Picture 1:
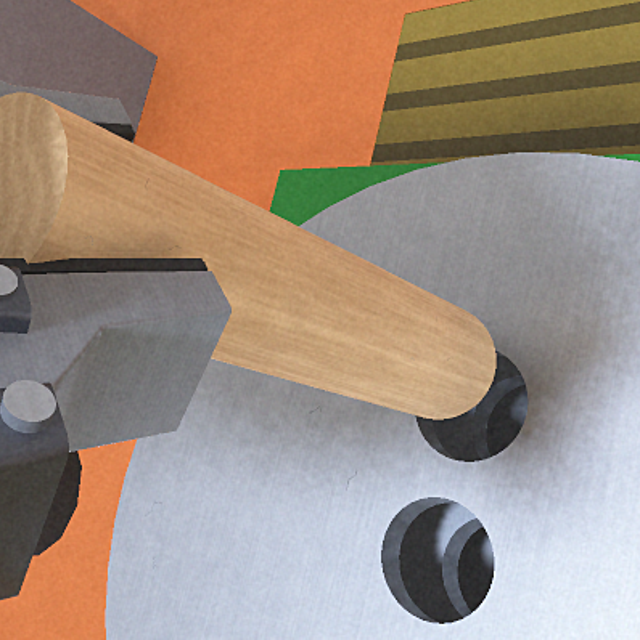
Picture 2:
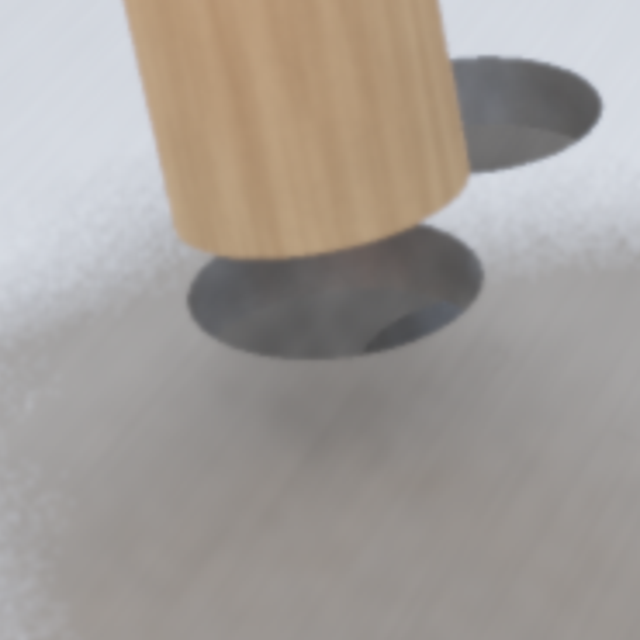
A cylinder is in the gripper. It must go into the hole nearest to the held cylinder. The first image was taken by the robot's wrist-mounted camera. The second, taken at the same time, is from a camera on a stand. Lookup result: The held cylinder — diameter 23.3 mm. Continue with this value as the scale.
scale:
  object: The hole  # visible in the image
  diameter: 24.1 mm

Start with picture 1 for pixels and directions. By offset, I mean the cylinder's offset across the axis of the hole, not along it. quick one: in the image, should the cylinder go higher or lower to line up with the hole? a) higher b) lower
b

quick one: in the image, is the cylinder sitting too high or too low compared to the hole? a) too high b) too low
a

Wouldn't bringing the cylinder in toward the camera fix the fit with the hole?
Yes

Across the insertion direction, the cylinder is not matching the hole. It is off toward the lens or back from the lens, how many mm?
Back from the lens, 3.7 mm.

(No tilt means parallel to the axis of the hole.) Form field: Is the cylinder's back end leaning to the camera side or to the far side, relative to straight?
The back end leans 8° to the camera side.

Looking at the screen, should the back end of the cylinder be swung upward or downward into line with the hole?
upward
